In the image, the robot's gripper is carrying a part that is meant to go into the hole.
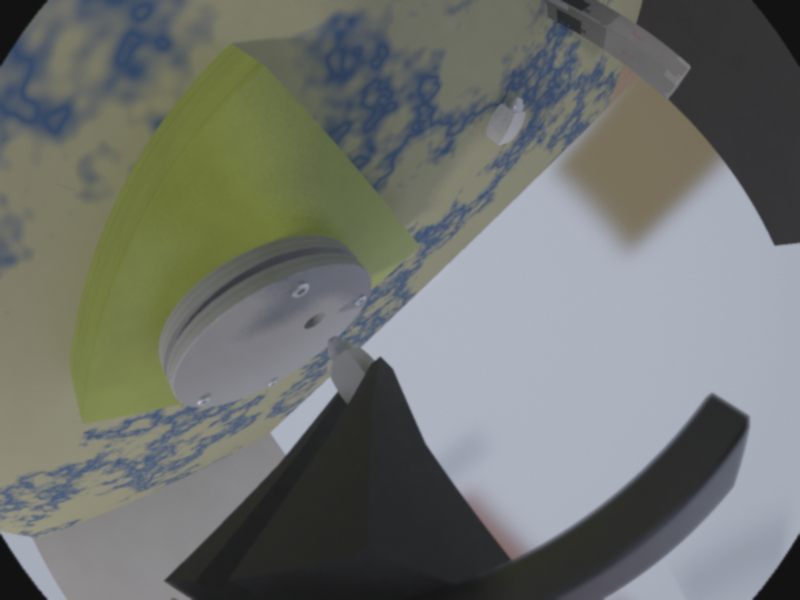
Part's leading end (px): [331, 338]
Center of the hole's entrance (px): [314, 320]
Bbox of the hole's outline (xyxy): [304, 312, 325, 328]
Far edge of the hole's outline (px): [317, 324]
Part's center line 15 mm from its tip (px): [350, 366]
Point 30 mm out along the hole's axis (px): [354, 375]
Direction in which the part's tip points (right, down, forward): [-0.60, -0.77, 0.20]
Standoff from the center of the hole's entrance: 10.3 mm
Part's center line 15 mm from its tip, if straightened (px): [351, 365]
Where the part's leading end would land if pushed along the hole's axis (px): [319, 321]

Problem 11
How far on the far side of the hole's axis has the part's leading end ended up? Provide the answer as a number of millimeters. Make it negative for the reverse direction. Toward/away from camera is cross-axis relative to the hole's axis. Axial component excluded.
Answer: 3.5

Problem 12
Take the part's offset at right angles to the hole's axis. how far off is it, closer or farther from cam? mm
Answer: farther, 3.5 mm

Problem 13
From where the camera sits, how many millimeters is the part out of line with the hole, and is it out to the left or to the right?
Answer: 1.6 mm, to the right

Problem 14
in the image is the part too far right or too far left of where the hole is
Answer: too far right

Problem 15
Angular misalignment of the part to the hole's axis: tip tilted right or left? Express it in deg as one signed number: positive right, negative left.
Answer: 1.4
